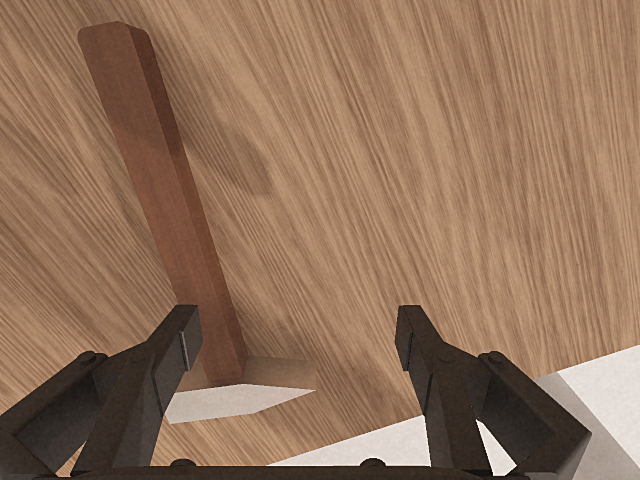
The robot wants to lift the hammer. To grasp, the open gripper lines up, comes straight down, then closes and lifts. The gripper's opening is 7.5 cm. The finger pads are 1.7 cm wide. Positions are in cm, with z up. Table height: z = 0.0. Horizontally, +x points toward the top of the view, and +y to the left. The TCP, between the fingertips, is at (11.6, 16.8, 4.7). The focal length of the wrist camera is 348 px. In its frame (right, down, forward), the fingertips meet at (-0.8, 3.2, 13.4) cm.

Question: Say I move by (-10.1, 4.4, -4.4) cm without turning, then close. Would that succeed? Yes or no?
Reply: No

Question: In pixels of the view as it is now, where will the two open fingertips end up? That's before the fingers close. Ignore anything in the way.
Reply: (174, 415) and (296, 414)

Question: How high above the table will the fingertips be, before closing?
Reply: 0.2 cm

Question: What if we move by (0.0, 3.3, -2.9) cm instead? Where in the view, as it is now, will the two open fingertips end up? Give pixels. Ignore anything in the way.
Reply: (147, 285) and (310, 285)

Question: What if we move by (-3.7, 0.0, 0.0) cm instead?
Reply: (212, 395) and (388, 394)

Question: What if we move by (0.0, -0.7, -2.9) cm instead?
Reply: (236, 285) and (399, 285)
